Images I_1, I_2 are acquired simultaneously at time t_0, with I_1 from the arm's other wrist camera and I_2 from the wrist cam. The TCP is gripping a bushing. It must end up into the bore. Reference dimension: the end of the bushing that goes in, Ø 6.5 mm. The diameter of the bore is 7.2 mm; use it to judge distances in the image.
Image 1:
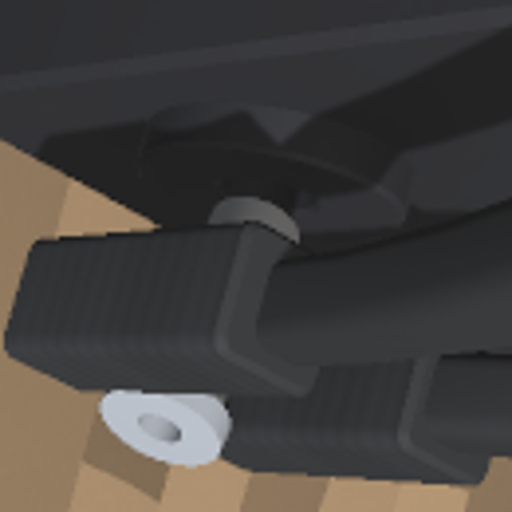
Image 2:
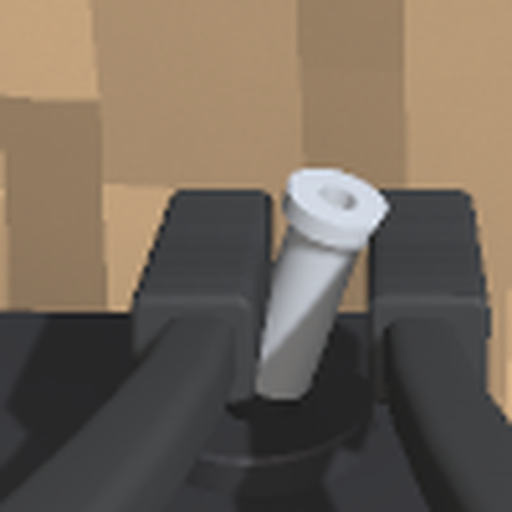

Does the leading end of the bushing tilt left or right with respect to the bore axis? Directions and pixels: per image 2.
left
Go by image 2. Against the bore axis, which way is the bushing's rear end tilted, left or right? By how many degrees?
right, 19 deg
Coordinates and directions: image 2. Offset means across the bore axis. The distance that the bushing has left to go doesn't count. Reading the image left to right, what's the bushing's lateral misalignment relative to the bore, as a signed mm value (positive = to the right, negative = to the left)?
+1.1 mm
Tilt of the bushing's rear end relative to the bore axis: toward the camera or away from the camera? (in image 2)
toward
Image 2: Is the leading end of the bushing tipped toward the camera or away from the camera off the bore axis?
away
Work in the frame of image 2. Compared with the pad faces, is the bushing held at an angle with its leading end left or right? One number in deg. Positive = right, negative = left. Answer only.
-18
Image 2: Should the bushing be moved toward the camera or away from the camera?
away from the camera
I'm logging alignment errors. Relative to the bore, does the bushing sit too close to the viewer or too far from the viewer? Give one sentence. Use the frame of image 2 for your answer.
It sits too close to the viewer.
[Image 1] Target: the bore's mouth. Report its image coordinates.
(266, 196)
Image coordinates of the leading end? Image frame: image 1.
(256, 226)
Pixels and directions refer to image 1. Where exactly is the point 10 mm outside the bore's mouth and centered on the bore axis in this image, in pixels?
(234, 321)
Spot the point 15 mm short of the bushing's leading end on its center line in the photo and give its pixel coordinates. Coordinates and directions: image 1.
(181, 383)
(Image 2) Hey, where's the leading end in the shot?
(274, 374)
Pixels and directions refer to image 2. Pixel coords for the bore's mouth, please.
(263, 398)
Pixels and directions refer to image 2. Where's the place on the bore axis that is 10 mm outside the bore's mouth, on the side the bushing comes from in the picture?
(256, 297)
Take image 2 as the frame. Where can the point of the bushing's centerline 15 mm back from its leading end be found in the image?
(324, 237)
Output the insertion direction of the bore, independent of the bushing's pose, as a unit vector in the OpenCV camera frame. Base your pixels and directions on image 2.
[0.04, 0.96, 0.28]
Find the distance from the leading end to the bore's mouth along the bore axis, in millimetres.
2.9 mm
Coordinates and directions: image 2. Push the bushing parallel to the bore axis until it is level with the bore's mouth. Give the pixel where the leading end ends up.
(276, 403)
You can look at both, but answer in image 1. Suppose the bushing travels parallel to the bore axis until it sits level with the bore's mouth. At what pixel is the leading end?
(265, 189)
